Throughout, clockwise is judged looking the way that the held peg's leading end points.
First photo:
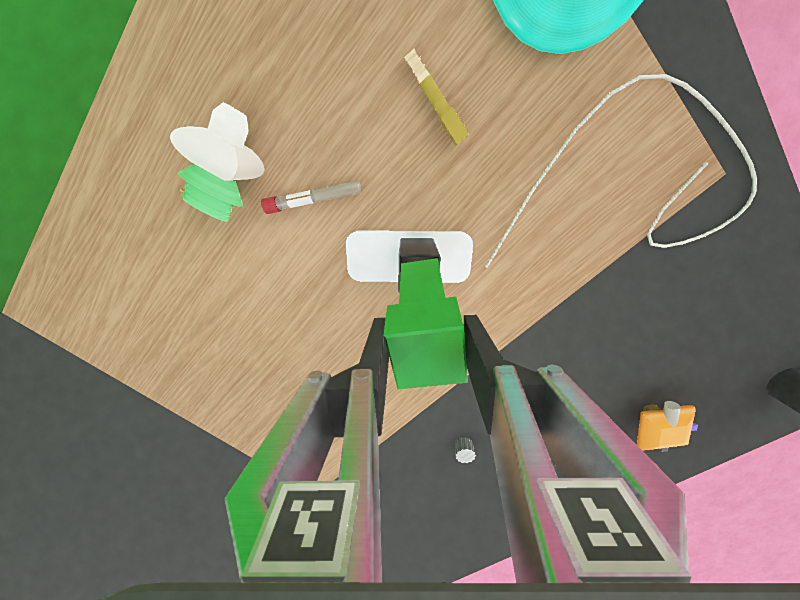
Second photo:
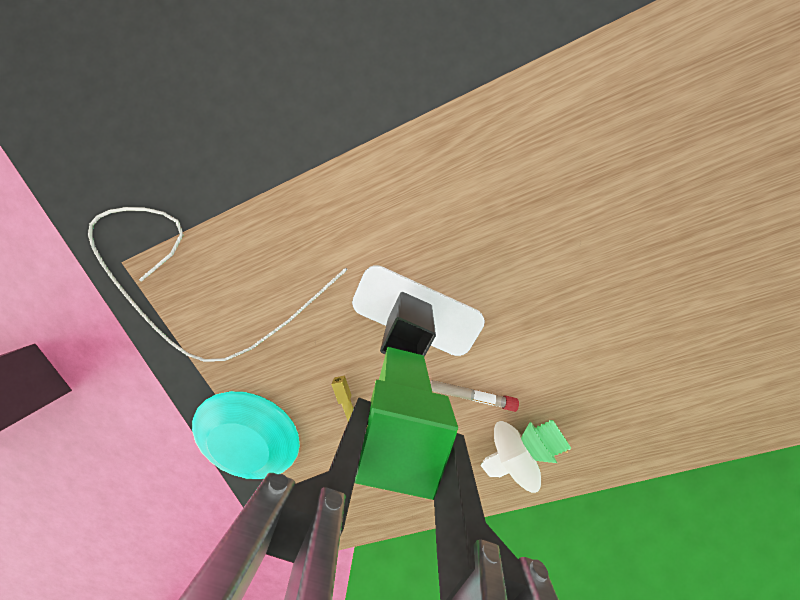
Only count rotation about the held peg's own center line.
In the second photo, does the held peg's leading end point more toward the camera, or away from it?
Away

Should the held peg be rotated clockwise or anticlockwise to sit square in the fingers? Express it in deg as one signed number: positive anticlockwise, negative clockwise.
-7

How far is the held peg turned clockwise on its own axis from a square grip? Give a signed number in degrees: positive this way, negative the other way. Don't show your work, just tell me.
-7
